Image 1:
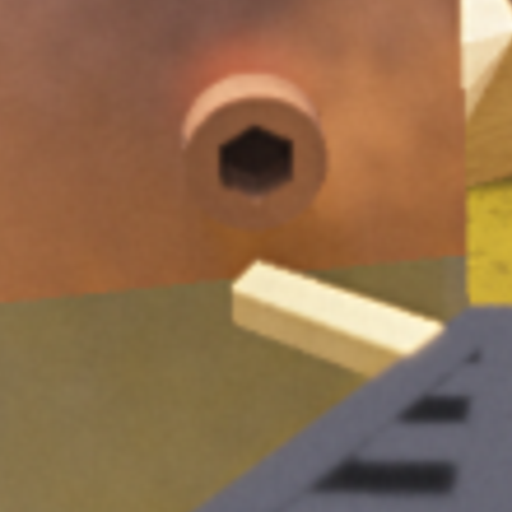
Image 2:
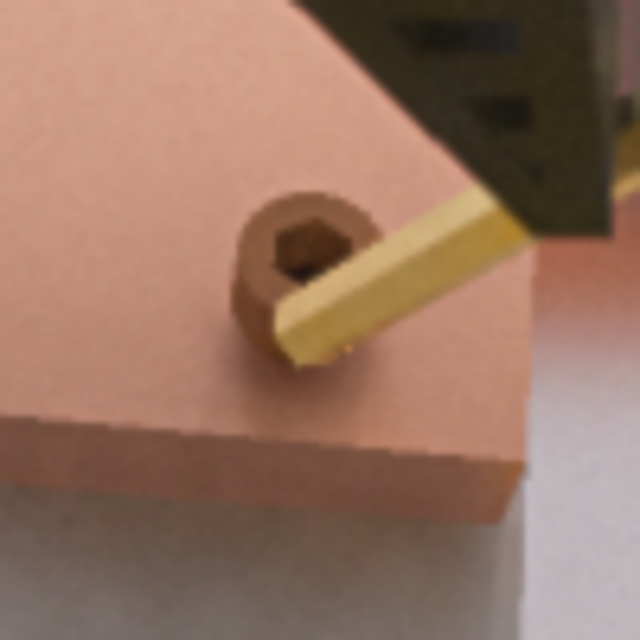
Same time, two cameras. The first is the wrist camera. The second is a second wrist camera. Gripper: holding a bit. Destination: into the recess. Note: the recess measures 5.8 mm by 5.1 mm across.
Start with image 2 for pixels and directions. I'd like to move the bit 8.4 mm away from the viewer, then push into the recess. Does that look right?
No. Swing the bit's tail end 34° to the left and 6° toward the viewer, pivoting on its tip. Then make that move, and push it straight in.
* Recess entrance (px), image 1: (256, 163)
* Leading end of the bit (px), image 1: (256, 296)
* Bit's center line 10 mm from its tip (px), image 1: (351, 331)
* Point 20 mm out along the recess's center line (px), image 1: (271, 270)
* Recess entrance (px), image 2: (313, 254)
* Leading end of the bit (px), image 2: (299, 334)
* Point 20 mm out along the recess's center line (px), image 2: (349, 76)
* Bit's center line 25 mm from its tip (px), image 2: (588, 167)
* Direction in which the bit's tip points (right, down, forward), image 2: [-0.76, 0.43, 0.49]
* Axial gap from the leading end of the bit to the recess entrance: 3.7 mm
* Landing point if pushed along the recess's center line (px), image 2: (293, 363)
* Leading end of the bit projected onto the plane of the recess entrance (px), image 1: (254, 275)
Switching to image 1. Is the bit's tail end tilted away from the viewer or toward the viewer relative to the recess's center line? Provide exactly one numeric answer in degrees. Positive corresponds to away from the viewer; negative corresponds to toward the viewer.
0
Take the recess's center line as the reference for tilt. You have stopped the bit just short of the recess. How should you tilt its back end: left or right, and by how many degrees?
Left, 34°
